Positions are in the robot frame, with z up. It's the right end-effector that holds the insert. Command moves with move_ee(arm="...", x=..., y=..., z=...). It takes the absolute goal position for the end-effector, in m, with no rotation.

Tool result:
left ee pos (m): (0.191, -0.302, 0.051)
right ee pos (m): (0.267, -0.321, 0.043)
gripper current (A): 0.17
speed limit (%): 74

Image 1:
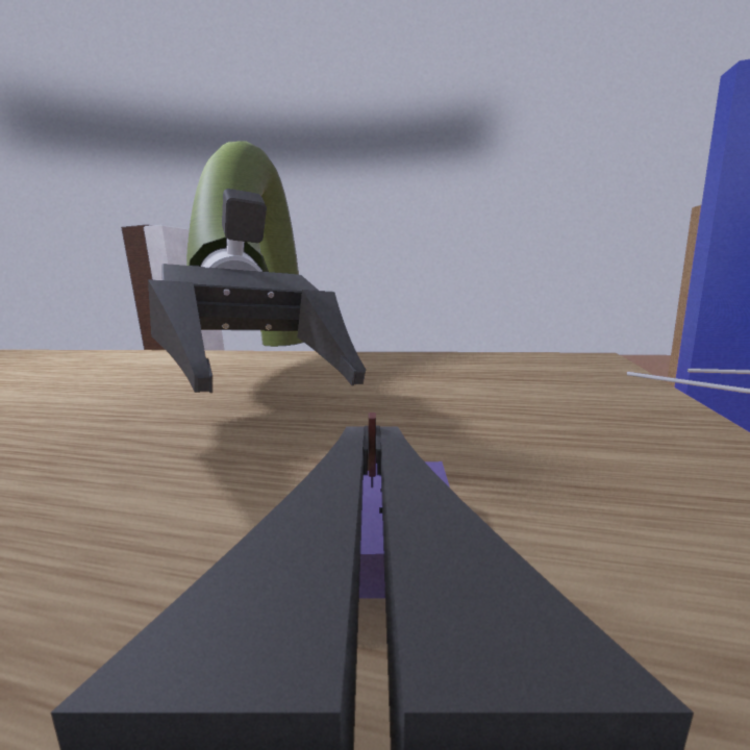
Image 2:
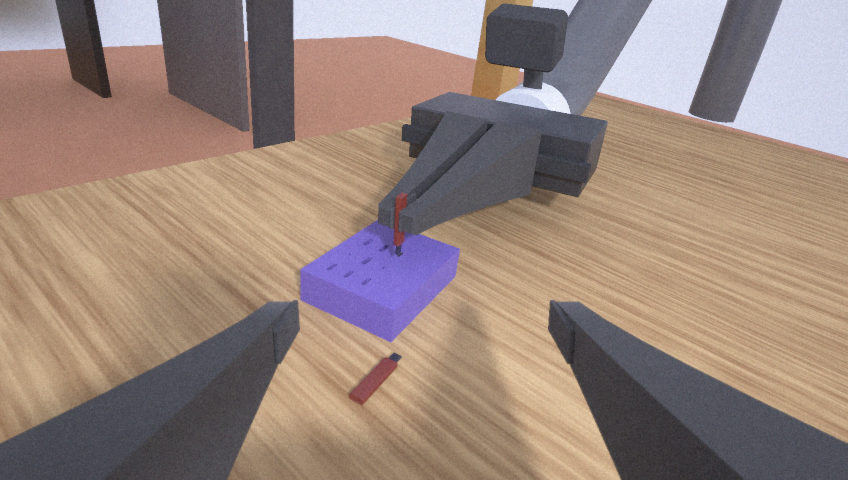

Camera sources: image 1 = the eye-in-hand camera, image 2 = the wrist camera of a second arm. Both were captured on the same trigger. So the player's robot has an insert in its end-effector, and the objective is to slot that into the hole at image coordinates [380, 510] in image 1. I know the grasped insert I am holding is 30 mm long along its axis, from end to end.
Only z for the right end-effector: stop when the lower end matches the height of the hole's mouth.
move_ee(arm="right", x=0.267, y=-0.321, z=0.037)
